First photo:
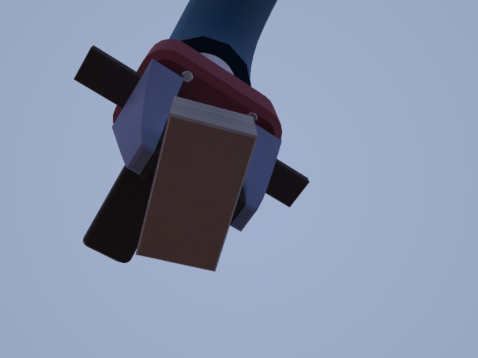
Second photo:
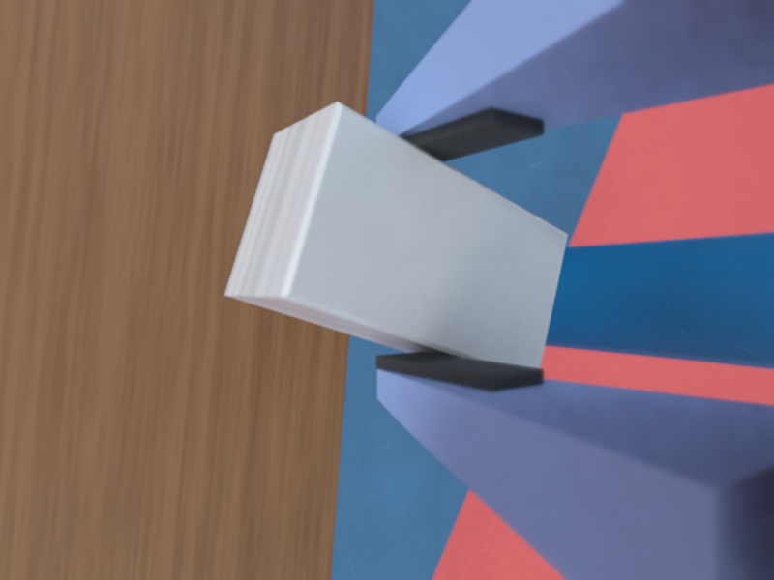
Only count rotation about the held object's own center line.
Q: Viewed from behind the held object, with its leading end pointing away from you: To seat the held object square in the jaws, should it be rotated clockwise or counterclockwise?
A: counterclockwise
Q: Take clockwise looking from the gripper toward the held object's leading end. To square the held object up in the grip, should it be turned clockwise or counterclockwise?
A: counterclockwise
